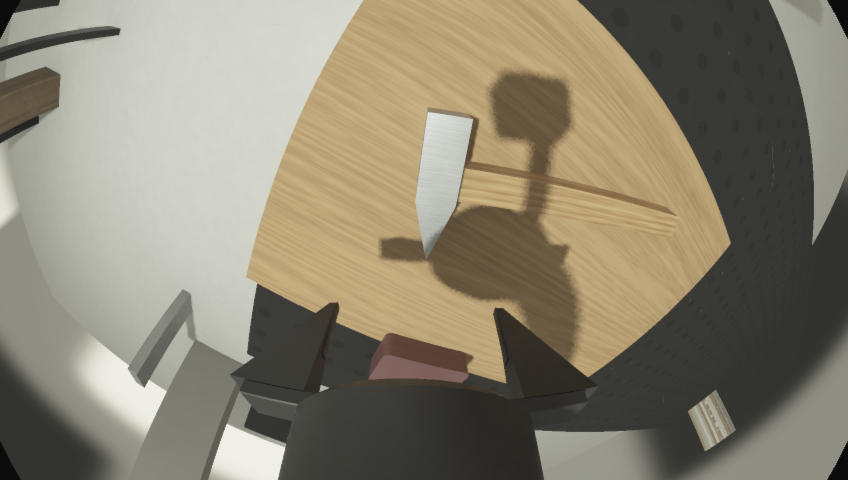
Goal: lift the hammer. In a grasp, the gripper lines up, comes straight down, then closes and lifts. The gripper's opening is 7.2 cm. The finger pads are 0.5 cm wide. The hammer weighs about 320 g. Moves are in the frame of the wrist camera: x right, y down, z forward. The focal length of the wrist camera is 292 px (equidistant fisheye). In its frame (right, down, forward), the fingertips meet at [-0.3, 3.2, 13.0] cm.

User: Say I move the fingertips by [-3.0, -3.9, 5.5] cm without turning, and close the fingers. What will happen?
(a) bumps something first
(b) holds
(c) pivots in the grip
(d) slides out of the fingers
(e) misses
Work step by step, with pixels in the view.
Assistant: Open fingertips: [318, 226] and [427, 229]
Their height above the table: 1.0 cm
Way in: a finger hits the hammer at [428, 236].
Answer: a
